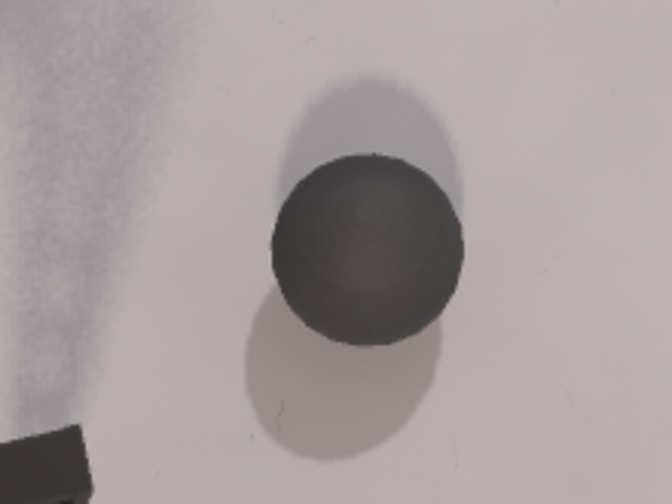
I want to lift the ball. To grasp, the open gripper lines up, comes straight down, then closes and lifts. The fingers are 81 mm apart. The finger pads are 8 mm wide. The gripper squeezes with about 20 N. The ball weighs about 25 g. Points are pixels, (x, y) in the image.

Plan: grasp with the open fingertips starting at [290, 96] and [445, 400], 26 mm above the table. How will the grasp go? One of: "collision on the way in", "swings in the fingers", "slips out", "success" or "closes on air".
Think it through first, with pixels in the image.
Way in: clear.
The fingers overlap it by 17 mm from their tips.
Width at the pads: 41 mm
Once gripped, the pads press on it about 10° from head-on.
Weight: about 25 g
Center of mass: [367, 250], 1 mm horizontally from the middle of where it's gripped
The pads can hold that.
Answer: success
